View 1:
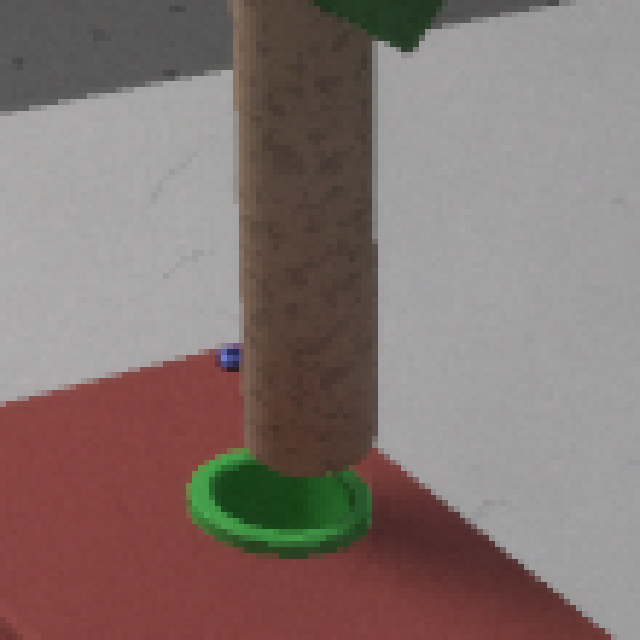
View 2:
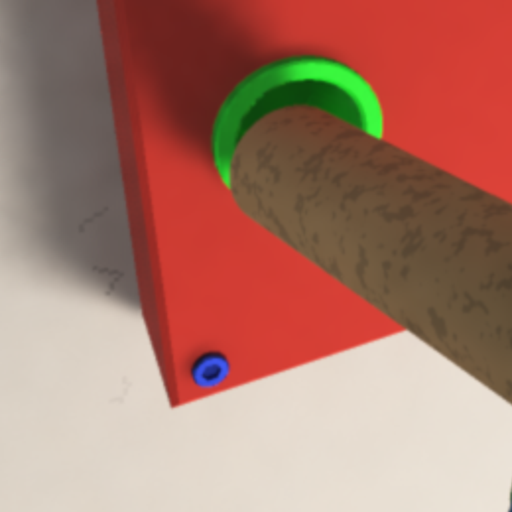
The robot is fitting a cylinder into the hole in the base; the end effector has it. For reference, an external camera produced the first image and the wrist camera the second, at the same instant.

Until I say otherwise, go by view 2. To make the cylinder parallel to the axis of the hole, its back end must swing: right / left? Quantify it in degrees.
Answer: Left, 11°

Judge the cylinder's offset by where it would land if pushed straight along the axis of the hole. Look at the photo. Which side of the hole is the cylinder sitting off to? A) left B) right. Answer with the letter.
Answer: A

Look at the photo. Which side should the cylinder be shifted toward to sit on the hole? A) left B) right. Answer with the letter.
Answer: B

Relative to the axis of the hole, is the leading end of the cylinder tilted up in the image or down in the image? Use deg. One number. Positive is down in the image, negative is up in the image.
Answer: 4

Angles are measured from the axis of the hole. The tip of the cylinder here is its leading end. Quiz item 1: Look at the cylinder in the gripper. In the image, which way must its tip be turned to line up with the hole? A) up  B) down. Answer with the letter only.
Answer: A
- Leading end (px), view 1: (310, 444)
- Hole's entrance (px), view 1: (281, 493)
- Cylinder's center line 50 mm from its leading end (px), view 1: (305, 118)
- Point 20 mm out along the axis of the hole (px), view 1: (297, 354)
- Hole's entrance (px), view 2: (302, 137)
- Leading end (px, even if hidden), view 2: (285, 162)
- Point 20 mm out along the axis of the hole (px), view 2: (345, 195)
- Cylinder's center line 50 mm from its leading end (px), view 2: (497, 288)
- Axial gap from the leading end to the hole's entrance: 6.0 mm
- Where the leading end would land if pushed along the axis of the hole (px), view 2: (274, 145)
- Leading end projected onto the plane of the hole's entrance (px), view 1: (306, 485)
